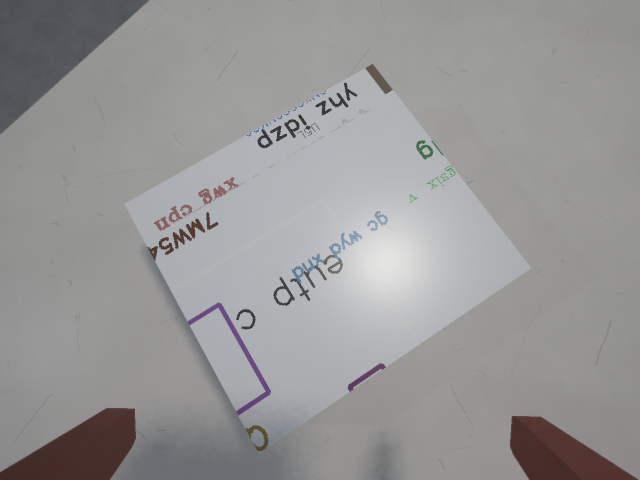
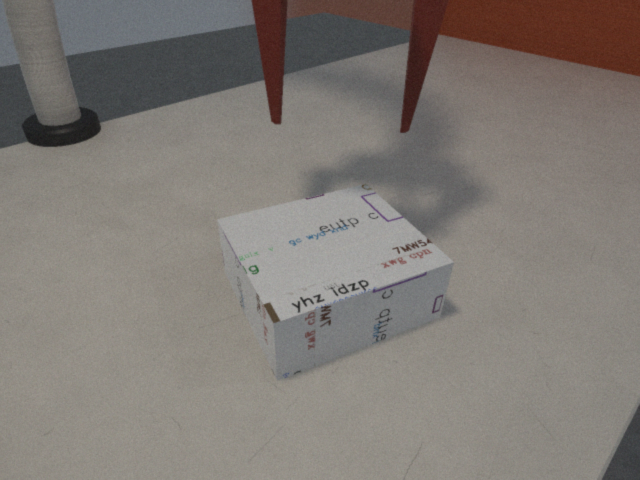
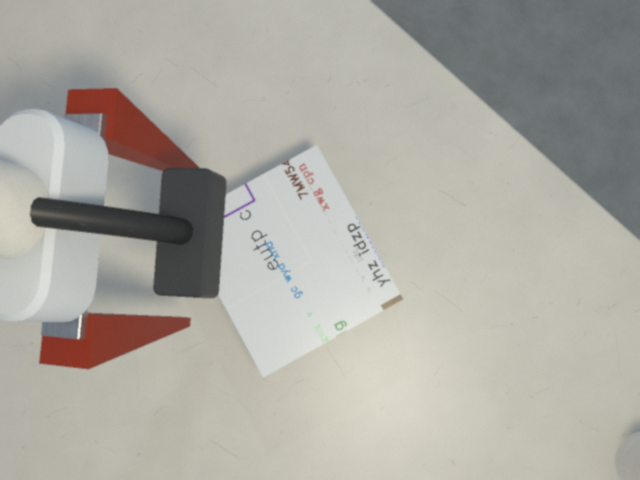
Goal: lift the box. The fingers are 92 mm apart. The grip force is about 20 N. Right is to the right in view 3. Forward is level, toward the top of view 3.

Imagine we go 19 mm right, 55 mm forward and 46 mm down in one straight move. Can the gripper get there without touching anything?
Yes
